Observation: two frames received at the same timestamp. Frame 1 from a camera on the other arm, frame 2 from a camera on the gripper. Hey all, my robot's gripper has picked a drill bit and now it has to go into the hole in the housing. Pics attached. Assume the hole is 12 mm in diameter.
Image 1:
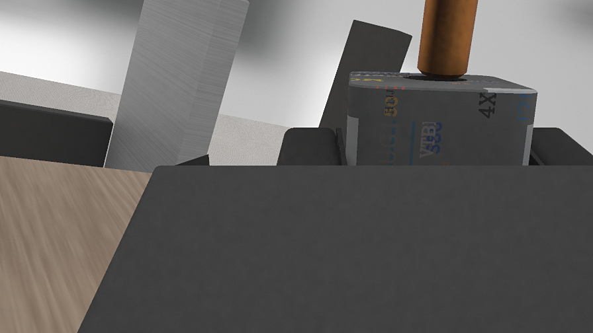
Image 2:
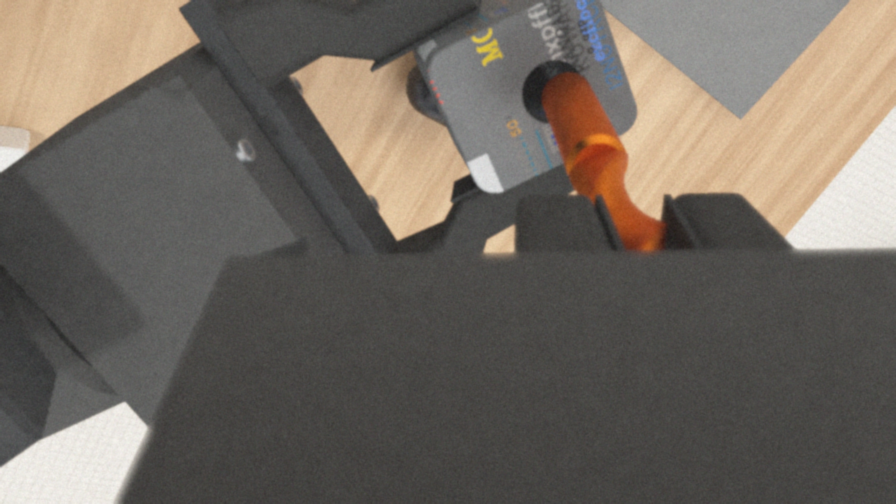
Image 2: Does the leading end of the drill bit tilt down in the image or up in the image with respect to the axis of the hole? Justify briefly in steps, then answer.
Leading end at (566,95)
50 mm back along its center line: (618,210)
If it were straight, that would be at (671,178)
The difference has a component of 31.2 px down in the image
At about 7.15 px/mm, that's 31.2 / 7.15 = 4.4 mm
Its rear end leans asin(4.4 / 50) = 5° that way, so its leading end points up in the image
=> Up
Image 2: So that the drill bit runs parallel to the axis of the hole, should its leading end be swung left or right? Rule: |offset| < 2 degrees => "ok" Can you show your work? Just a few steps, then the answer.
Leading end at (566,95)
50 mm back along its center line: (618,210)
If it were straight, that would be at (671,178)
The difference has a component of 48.1 px left
At about 7.2 px/mm, that's 48.1 / 7.2 = 6.7 mm
Its rear end leans asin(6.7 / 50) = 8° that way, so its leading end points right
=> Left
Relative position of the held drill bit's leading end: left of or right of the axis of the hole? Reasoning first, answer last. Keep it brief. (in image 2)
Leading end at (566,95), hole at (553,92)
Gap along the axis ≈ 0.7 mm
Pushed straight in, it lands at (565,94)
Its miss has a component of 12.2 px right
Scale that way ≈ 5.19 px/mm
Offset = 12.2 / 5.19 = 2.4 mm
=> Right
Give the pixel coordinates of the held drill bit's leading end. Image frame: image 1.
(441,74)
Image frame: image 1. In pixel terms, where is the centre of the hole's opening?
(434,78)
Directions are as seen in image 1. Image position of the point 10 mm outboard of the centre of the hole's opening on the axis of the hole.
(439,24)
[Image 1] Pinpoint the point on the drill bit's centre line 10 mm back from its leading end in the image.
(448,21)
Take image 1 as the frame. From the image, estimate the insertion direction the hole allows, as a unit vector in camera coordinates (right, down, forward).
[-0.03, 0.97, 0.24]
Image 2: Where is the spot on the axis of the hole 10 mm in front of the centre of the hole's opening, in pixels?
(568,104)
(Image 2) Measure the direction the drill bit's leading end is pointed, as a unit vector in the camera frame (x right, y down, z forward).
[-0.01, -0.47, 0.88]
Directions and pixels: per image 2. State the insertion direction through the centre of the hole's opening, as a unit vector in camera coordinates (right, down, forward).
[-0.15, -0.39, 0.91]
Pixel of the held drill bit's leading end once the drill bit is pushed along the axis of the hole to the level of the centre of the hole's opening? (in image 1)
(440,78)
